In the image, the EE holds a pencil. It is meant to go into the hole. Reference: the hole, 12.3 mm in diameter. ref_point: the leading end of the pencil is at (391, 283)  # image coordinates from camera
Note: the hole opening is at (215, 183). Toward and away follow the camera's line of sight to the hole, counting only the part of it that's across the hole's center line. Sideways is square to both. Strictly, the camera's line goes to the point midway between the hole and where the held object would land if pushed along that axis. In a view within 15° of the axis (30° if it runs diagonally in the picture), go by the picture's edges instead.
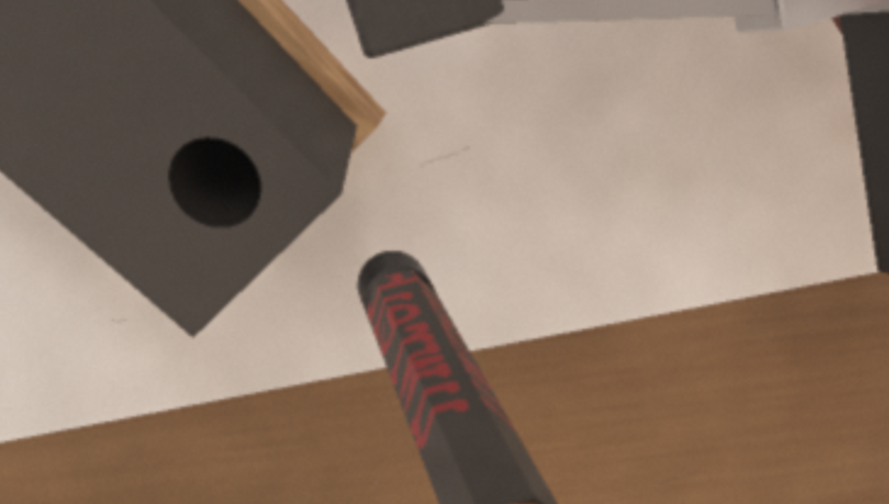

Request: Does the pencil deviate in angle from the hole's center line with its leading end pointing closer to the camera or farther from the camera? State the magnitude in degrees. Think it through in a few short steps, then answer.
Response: Leading end at (391, 283)
50 mm back along its center line: (455, 415)
If it were straight, that would be at (383, 426)
The difference has a component of 29.5 px closer to the camera
At about 8.47 px/mm, that's 29.5 / 8.47 = 3.5 mm
Its rear end leans asin(3.5 / 50) = 4° that way, so its leading end points farther from the camera
Answer: farther, 4 deg

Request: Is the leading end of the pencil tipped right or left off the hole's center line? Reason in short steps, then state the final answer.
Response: Leading end at (391, 283)
50 mm back along its center line: (455, 415)
If it were straight, that would be at (383, 426)
The difference has a component of 64.6 px right
At about 9.25 px/mm, that's 64.6 / 9.25 = 7.0 mm
Its rear end leans asin(7.0 / 50) = 8° that way, so its leading end points left
Answer: left

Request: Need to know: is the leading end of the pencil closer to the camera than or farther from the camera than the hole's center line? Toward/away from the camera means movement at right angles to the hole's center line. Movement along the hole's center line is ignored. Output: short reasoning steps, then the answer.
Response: Leading end at (391, 283), hole at (215, 183)
Gap along the axis ≈ 0.9 mm
Pushed straight in, it lands at (392, 281)
Its miss has a component of 32.5 px farther from the camera
Scale that way ≈ 6.88 px/mm
Offset = 32.5 / 6.88 = 4.7 mm
Answer: farther
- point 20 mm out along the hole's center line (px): (190, 221)
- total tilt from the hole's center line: 9 deg
